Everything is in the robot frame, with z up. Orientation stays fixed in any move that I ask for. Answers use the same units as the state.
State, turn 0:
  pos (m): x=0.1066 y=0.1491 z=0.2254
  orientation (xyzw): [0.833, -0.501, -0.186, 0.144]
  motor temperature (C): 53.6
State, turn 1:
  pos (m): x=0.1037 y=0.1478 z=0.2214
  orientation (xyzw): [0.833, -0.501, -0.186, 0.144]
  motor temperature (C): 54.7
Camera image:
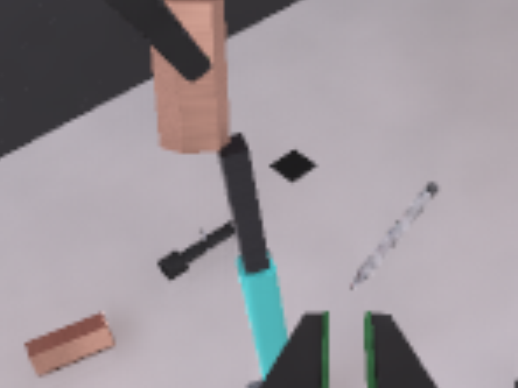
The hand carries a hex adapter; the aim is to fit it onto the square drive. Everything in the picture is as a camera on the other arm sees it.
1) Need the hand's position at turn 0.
x=0.1066 y=0.1491 z=0.2254
